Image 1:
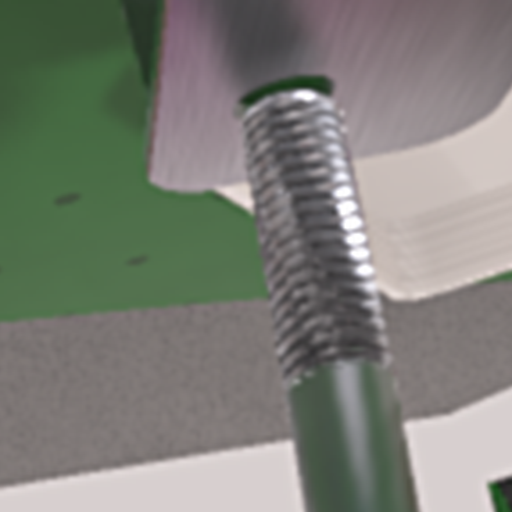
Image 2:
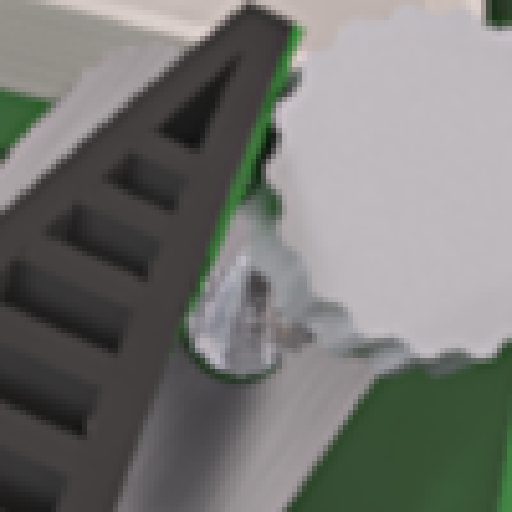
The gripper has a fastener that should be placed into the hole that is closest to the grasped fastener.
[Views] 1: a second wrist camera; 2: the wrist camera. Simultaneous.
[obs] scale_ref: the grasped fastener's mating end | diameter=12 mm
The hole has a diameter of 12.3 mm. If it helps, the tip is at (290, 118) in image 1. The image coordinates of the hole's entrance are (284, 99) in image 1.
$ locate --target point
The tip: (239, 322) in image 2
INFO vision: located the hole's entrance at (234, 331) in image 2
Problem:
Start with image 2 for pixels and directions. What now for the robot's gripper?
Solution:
Tilt the fastener's back end 2.1 degrees left and 13.6 degrees toward the top of the picture, pivoting on its tip. Then guide it straight in.
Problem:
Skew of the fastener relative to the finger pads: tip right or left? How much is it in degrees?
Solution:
Left, 4.9 degrees
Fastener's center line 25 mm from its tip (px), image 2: (301, 278)
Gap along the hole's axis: 2.5 mm
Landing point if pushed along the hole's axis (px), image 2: (234, 331)
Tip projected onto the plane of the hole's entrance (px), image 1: (284, 99)
